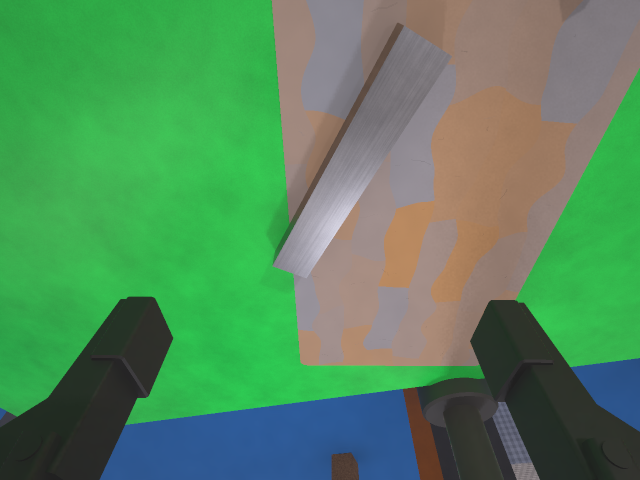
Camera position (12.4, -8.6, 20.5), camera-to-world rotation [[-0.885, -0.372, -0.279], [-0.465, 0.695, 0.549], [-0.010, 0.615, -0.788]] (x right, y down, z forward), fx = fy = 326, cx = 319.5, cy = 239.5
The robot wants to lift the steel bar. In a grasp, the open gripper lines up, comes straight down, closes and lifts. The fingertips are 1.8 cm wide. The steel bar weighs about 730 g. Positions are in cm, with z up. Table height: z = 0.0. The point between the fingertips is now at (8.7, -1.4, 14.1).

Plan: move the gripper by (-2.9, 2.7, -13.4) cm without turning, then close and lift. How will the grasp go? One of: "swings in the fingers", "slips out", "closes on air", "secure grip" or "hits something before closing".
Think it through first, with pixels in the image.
Open fingertips: (272, 198) and (408, 199)
Their height above the table: 0.7 cm
Way in: clear.
The fingers overlap it by 1.1 cm from their tips.
Width at the pads: 3.9 cm
Once gripped, the pads press on it about 20° from head-on.
Weight: about 730 g
Center of mass: (342, 177), 2.1 cm horizontally from the middle of where it's gripped
That's more twist than the pads can resist.
Answer: swings in the fingers

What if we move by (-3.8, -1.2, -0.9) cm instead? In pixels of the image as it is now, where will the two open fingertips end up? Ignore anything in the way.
(297, 311) and (578, 314)

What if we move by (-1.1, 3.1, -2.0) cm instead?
(194, 329) and (425, 332)

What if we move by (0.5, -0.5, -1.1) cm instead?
(165, 277) and (462, 280)

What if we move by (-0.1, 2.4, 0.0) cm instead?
(153, 357) and (428, 360)

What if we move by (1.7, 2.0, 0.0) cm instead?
(98, 337) and (392, 340)

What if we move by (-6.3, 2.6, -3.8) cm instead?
(313, 325) and (506, 327)

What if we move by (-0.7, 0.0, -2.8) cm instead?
(212, 264) and (463, 266)

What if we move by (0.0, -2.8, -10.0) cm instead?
(253, 126) and (444, 127)
